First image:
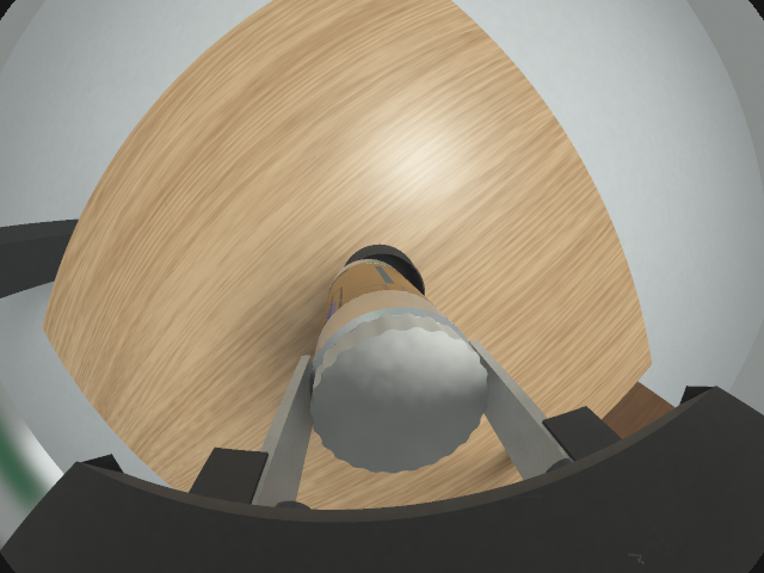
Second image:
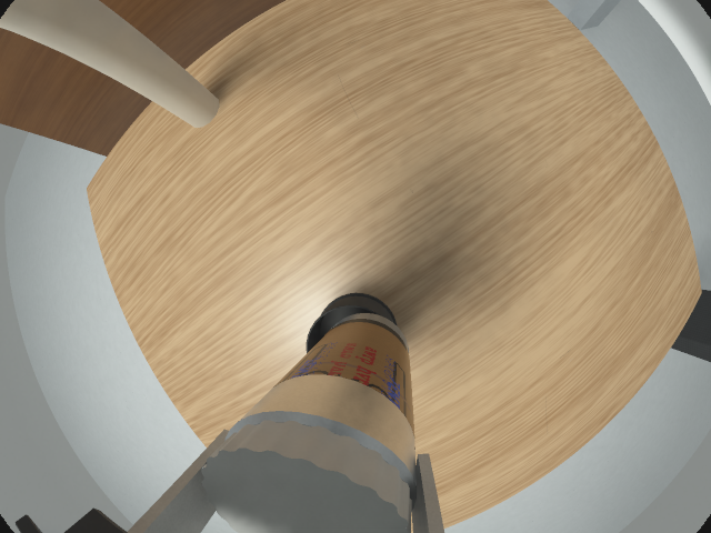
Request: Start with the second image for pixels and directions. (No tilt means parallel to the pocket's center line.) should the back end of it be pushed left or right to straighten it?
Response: right

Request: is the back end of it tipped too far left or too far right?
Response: left

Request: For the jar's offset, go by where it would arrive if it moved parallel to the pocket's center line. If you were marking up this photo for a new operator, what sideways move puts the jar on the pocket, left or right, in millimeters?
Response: Left, 10.3 mm

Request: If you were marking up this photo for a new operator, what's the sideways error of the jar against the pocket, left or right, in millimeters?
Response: Right, 10.3 mm
